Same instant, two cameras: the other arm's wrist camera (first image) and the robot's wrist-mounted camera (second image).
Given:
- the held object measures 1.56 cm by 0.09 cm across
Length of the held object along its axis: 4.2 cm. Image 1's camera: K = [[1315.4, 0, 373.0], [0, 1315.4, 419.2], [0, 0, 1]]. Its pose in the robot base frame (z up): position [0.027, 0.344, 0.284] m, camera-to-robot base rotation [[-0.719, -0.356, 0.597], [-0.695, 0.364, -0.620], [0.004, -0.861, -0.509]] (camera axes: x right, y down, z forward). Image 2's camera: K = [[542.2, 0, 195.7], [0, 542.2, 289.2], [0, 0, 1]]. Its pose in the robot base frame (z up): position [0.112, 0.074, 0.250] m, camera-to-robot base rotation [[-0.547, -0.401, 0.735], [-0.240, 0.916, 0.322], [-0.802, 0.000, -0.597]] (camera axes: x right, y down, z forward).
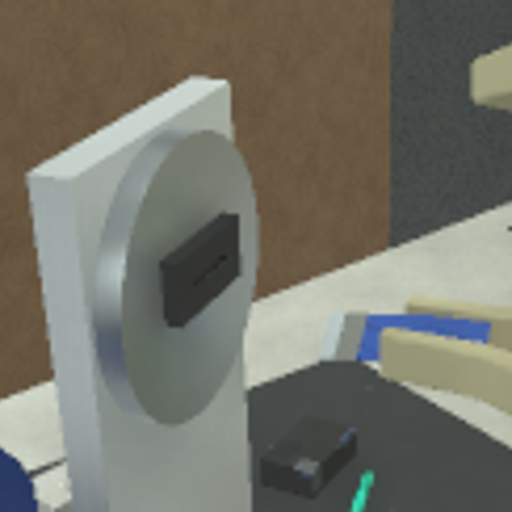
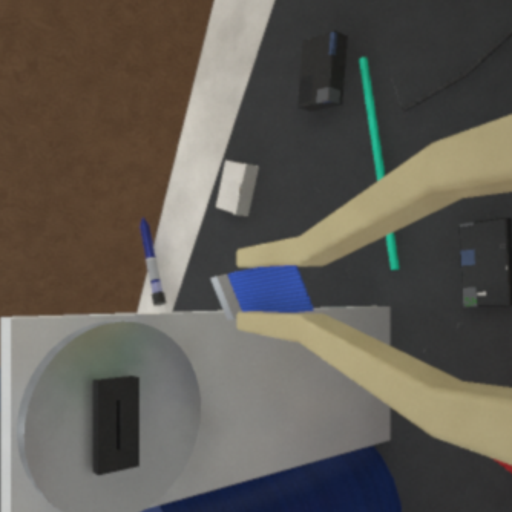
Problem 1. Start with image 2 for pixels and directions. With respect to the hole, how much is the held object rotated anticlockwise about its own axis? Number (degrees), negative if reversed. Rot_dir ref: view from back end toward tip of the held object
22
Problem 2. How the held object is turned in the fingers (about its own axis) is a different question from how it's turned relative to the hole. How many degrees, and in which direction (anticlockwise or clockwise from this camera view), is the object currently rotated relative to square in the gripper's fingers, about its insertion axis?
23°, anticlockwise
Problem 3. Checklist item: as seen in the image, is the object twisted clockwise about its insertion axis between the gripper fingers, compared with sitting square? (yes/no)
No
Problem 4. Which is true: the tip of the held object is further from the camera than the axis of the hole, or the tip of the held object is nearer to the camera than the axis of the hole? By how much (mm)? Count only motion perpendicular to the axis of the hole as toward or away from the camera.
23.8 mm further
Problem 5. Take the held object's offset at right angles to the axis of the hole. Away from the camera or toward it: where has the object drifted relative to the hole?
Away from it
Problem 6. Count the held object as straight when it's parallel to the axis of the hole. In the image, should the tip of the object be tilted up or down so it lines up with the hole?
up
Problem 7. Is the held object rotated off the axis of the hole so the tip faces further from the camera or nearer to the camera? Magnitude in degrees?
7 deg further
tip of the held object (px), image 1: x=325, y=336
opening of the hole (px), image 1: x=210, y=270
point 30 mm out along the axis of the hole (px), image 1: x=337, y=290
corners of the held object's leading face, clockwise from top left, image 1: x=331, y=312, x=331, y=314, x=318, y=360, x=317, y=357
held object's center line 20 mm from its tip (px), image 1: x=400, y=338
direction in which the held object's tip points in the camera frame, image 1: [-0.97, -0.05, 0.26]
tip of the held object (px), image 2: x=220, y=298
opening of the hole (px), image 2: x=119, y=425
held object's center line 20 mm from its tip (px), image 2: x=255, y=292
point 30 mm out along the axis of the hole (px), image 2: x=171, y=446
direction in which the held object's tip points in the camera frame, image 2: [-0.52, 0.11, 0.85]
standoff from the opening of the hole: 10.0 mm
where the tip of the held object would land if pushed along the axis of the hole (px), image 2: x=202, y=298
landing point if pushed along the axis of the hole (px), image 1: x=289, y=329
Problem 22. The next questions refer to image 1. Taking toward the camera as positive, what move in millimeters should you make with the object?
51.8 mm
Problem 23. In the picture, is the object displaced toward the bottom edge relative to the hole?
Yes
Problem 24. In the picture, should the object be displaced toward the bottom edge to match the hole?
No
